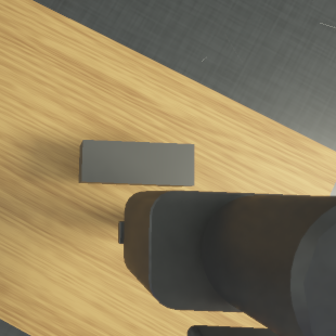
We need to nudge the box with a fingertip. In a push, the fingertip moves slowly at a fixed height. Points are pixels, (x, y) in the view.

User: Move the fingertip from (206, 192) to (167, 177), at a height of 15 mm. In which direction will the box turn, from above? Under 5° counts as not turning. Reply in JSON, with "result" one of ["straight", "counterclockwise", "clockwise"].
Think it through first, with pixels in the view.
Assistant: In the view, it goes mostly left.
The center of mass is at (133, 164).
The push's line passes through the center of mass.
Pushing left, through the center of mass, slides it with almost no turn.
Answer: {"result": "straight"}
